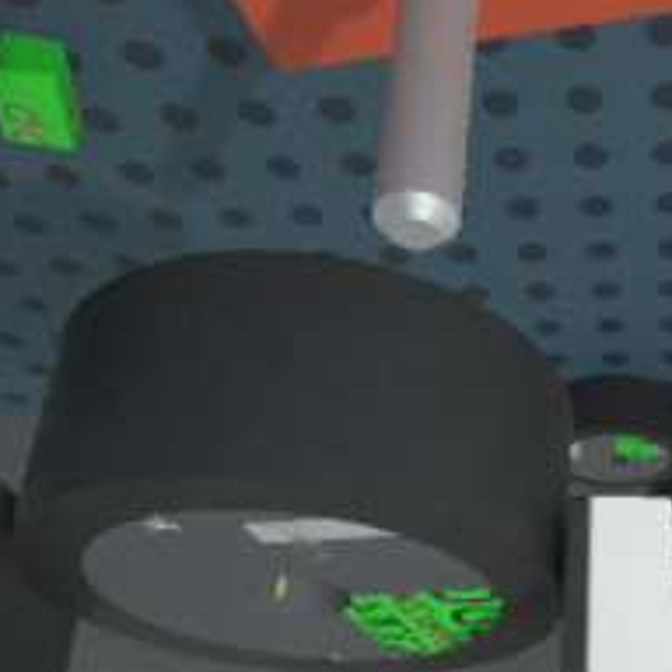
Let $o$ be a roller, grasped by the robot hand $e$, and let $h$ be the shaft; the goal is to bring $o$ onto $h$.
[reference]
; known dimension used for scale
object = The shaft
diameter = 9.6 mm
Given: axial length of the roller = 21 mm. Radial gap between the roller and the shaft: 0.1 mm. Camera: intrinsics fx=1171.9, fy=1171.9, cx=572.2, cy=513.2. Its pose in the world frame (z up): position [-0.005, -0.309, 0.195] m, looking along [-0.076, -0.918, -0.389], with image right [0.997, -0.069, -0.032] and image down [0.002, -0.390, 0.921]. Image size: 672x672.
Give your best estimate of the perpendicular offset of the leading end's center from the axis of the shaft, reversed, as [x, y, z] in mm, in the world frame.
[5.8, -5.4, 0.0]
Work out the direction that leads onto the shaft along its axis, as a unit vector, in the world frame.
[0.00, 0.00, -1.00]
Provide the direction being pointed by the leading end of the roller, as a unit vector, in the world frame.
[0.00, -0.03, -1.00]
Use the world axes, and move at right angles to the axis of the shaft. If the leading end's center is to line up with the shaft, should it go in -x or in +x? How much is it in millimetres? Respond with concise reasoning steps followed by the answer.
Move right ≈ 7.1 mm, along [0.96, -0.28, 0.00]
Move away from the camera ≈ 3.5 mm, along [-0.28, -0.96, 0.00]
x: 7.1 × 0.96 + 3.5 × -0.28 = 5.8 mm
Answer: +x, 5.8 mm
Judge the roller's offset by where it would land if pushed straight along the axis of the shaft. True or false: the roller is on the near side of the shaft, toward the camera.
True
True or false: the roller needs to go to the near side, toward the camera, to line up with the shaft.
False
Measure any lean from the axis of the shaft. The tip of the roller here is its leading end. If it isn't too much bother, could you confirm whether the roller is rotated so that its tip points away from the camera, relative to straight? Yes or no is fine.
Yes
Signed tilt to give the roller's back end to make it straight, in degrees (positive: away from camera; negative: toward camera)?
+2°
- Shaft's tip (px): (414, 234)
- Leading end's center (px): (325, 399)
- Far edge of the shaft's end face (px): (412, 249)
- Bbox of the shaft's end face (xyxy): [388, 218, 440, 249]
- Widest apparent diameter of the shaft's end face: 52 px
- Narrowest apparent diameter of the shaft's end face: 31 px
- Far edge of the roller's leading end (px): (319, 501)
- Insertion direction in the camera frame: [0.03, -0.92, 0.39]
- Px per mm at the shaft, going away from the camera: 5.4
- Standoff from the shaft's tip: 23.4 mm
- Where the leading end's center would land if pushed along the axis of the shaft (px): (350, 204)
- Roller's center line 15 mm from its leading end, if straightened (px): (307, 541)
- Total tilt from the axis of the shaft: 2 deg
